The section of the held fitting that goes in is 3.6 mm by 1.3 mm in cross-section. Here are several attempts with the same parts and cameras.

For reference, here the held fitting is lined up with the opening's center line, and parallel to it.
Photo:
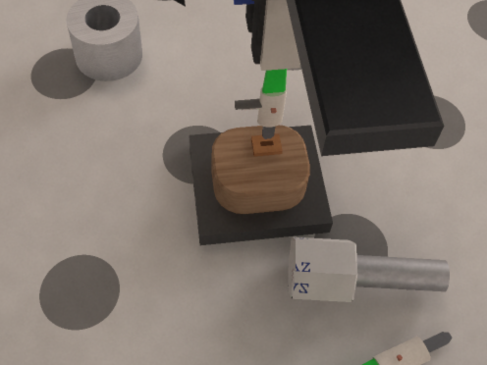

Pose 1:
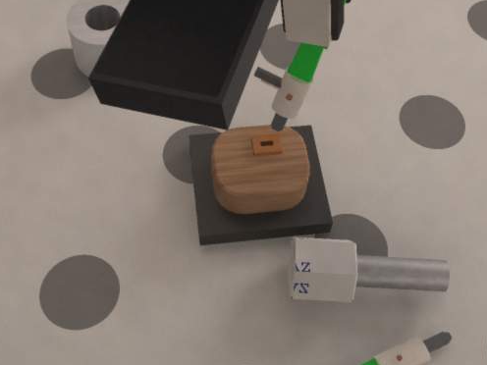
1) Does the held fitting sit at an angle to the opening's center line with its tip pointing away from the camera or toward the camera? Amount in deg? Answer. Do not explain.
toward, 2°
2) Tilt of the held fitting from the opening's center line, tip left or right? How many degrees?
left, 9°
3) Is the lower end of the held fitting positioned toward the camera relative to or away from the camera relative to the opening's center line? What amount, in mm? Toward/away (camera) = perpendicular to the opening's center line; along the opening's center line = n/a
toward, 9 mm
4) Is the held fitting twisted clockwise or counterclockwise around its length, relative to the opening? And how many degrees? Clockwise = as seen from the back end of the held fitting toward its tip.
clockwise, 31°
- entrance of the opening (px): [266, 143]
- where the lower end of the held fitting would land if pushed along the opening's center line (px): [269, 170]
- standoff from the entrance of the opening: 22 mm

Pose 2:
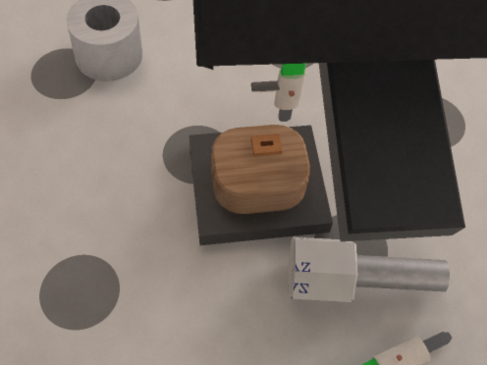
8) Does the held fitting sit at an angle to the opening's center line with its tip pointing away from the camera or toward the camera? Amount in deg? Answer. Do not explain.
away, 3°
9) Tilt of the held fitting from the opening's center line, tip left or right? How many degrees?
left, 1°
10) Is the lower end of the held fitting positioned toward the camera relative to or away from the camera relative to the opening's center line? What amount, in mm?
away, 1 mm
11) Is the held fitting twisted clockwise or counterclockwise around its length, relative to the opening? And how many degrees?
clockwise, 1°
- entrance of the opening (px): [266, 143]
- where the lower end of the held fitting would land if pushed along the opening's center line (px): [280, 142]
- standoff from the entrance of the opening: 12 mm

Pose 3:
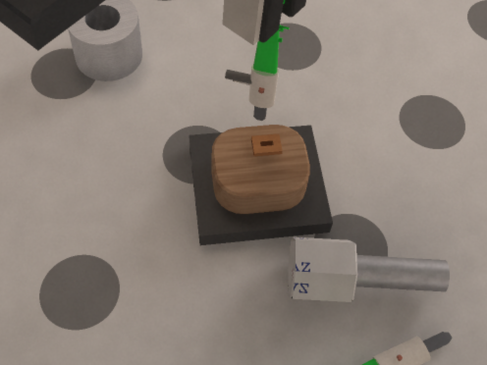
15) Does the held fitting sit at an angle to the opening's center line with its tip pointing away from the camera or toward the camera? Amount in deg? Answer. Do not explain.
away, 1°
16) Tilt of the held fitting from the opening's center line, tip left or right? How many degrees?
0°
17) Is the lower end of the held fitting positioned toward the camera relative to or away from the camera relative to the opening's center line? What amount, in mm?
away, 1 mm
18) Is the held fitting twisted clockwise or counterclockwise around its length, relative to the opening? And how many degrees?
clockwise, 21°
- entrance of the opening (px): [266, 143]
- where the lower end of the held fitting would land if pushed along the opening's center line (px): [257, 140]
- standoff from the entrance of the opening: 11 mm

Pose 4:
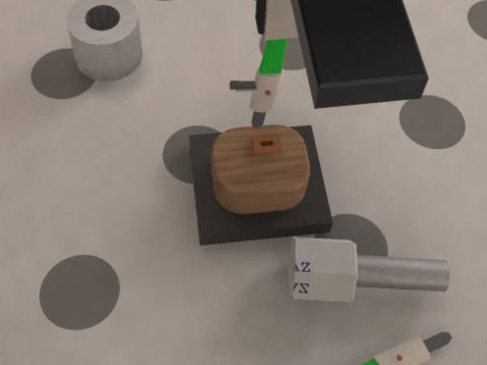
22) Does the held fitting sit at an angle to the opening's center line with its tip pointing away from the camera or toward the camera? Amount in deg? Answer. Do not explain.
toward, 7°
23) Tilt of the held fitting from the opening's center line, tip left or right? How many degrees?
left, 5°
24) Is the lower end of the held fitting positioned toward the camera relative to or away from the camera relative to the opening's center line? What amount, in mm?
away, 4 mm
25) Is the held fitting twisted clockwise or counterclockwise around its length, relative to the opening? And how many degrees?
0°
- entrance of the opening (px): [266, 143]
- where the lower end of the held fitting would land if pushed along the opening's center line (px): [255, 132]
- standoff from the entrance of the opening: 3 mm

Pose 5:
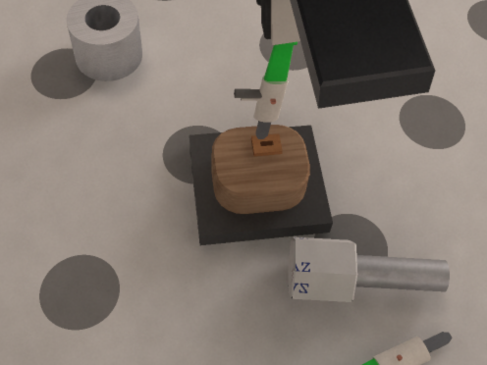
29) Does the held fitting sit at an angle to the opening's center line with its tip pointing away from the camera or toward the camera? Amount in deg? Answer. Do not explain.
toward, 11°
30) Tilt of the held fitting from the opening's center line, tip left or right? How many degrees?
left, 5°
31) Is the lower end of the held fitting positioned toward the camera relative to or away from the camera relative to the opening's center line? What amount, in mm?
toward, 2 mm
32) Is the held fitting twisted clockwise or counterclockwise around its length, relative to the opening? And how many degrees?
0°
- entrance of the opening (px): [266, 143]
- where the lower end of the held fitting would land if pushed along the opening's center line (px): [259, 147]
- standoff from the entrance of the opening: 5 mm

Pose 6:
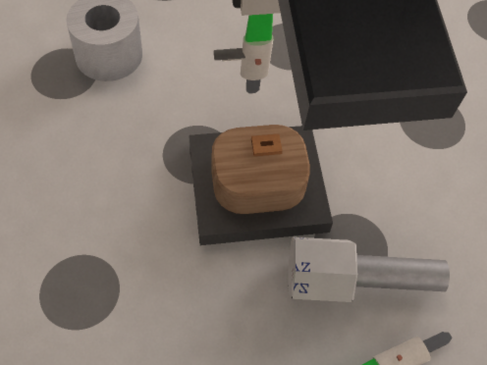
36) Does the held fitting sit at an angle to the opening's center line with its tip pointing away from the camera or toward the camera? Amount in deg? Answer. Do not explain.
away, 4°
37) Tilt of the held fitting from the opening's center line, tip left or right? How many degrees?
left, 1°
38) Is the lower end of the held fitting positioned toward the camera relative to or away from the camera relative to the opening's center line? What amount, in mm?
toward, 4 mm
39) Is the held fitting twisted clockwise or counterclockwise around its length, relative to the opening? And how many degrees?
0°
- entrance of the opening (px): [266, 143]
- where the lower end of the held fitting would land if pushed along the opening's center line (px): [247, 150]
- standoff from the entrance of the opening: 29 mm

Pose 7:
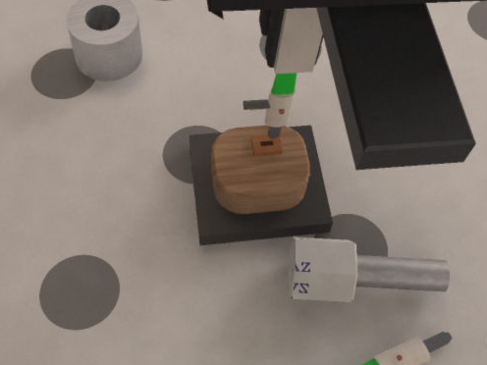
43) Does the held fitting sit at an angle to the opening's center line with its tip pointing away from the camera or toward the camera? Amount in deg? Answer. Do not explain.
away, 1°
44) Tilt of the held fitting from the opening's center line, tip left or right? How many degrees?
left, 2°
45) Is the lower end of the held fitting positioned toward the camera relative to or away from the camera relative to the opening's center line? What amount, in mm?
away, 2 mm
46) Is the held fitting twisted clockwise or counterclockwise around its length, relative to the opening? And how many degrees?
0°
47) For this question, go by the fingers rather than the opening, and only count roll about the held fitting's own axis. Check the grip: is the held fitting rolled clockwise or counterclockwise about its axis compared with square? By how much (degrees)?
0°
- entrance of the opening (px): [266, 143]
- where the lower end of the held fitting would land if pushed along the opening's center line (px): [272, 138]
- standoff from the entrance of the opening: 1 mm
